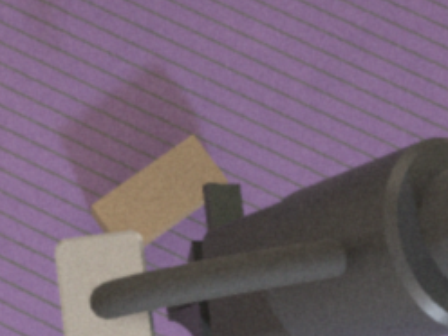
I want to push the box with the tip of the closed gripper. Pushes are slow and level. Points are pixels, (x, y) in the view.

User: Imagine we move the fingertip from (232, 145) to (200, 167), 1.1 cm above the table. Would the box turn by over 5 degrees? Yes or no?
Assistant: No
